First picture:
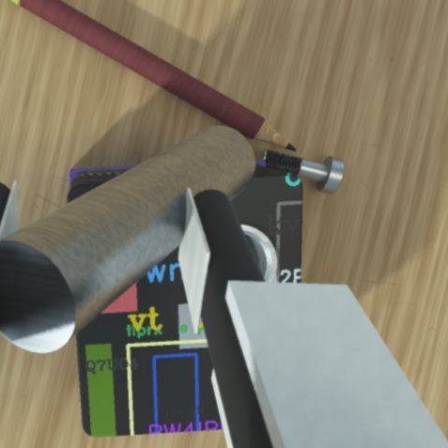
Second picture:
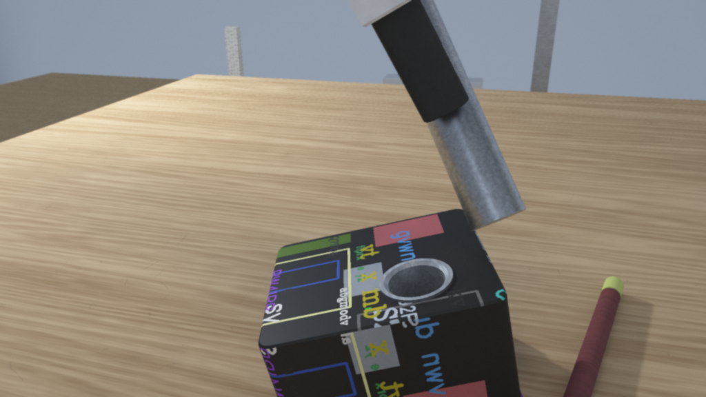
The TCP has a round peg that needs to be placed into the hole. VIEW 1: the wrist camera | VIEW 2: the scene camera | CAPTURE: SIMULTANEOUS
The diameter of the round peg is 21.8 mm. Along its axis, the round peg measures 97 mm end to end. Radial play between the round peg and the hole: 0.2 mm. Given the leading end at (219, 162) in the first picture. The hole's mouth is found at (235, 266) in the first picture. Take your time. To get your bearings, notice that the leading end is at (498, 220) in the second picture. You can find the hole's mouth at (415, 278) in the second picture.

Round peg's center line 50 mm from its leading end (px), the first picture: (143, 214)
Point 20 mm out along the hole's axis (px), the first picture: (250, 281)
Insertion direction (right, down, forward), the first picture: [-0.04, -0.24, 0.97]
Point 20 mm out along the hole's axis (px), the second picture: (405, 232)
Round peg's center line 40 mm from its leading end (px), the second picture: (457, 125)
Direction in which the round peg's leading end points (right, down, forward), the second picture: [0.36, 0.92, -0.17]
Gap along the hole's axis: 13 mm
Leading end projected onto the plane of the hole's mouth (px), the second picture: (502, 249)
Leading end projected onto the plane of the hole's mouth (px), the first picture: (211, 159)

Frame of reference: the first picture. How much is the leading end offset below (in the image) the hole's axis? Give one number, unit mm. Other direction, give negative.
-35

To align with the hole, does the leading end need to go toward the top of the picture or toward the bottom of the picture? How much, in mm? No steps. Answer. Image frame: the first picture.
Down, 35 mm

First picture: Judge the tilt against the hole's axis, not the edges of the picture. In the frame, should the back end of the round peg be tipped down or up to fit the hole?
up

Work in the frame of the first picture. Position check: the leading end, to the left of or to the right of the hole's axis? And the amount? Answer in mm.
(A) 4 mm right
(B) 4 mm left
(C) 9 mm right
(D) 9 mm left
D

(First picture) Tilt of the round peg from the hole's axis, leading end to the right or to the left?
Right

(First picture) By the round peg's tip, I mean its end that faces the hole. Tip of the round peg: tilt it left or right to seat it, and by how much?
Left by 31°
